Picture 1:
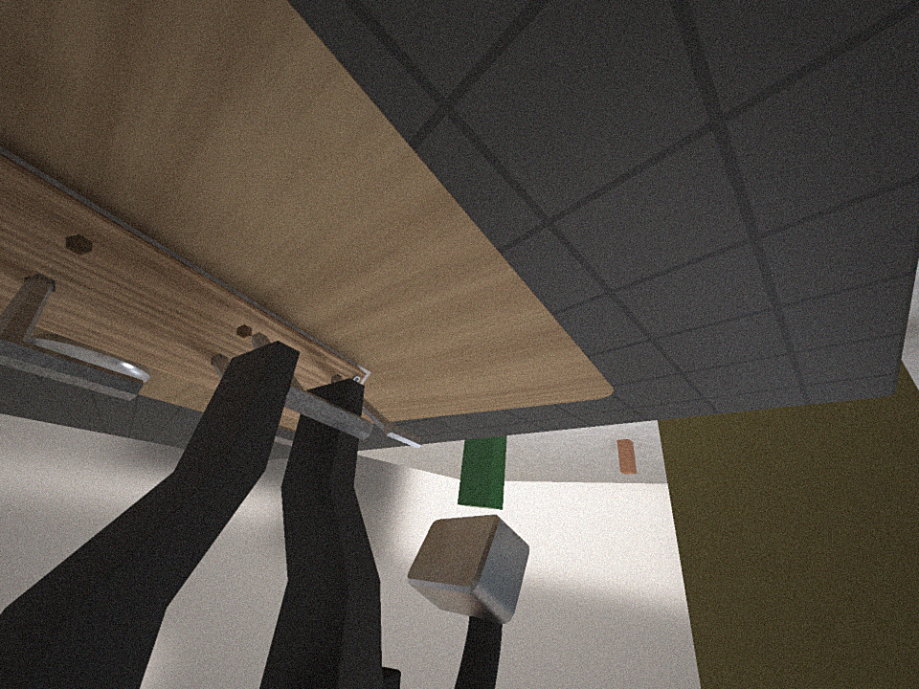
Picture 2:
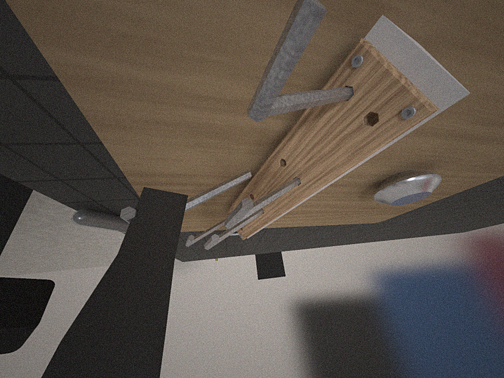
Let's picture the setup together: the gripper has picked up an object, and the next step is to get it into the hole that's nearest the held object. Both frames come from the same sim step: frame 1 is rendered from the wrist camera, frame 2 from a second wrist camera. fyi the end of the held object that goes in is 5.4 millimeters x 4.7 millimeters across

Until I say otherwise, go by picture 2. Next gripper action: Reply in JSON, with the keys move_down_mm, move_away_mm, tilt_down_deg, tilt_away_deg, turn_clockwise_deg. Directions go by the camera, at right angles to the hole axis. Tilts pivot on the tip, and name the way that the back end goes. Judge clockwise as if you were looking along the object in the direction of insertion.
{"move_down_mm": 2.6, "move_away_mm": -5.2, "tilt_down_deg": -2, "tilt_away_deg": -10, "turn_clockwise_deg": 1}
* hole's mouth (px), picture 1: [244, 331]
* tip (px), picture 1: [258, 338]
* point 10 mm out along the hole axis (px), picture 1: [250, 338]
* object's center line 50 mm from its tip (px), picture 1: [283, 380]
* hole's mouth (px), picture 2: [282, 162]
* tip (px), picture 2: [249, 173]
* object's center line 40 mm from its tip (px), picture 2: [189, 203]
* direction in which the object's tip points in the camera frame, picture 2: [0.79, -0.44, 0.43]
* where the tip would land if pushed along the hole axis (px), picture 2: [276, 161]
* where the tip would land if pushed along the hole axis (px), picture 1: [241, 318]

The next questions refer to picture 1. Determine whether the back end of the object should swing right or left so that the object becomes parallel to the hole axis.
right

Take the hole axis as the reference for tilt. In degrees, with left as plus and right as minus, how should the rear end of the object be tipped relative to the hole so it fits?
-5.6°
